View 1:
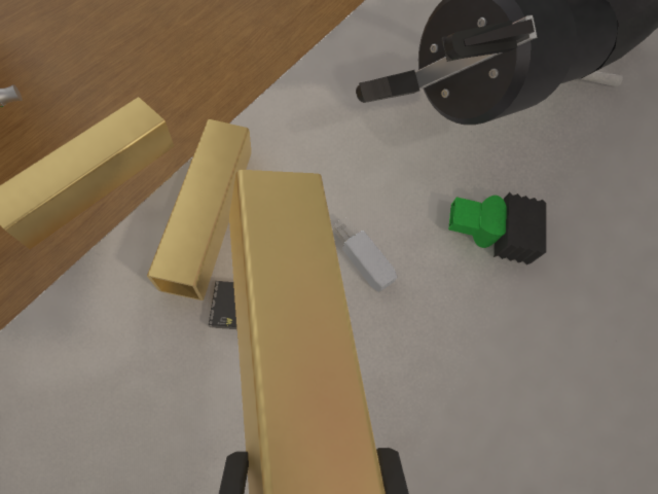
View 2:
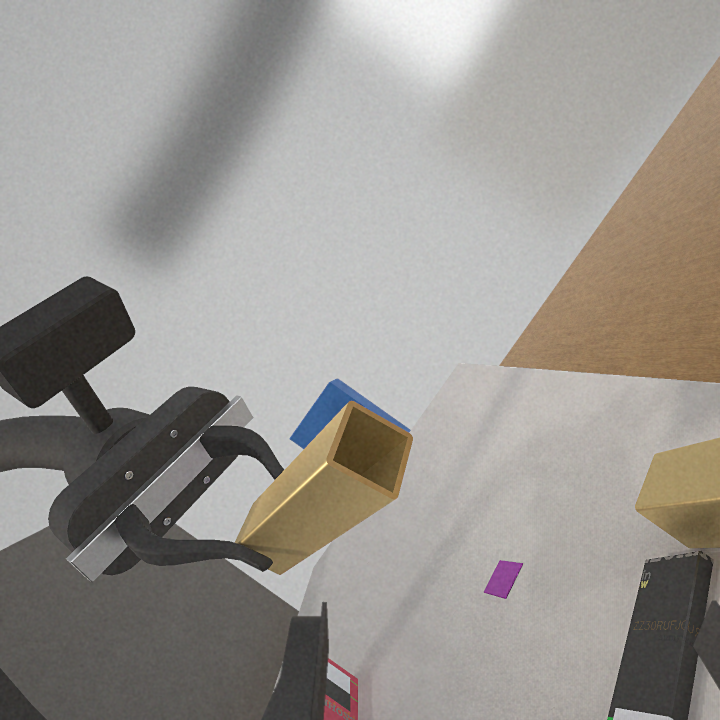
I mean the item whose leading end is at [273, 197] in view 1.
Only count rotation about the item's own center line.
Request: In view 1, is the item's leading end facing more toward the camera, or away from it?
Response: away
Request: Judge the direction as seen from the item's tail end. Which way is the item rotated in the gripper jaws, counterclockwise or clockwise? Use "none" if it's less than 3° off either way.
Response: clockwise
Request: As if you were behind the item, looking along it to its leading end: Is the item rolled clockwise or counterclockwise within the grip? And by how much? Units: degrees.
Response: clockwise, 15°
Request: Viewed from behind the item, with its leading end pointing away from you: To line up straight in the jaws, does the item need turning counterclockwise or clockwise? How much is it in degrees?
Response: counterclockwise, 15°
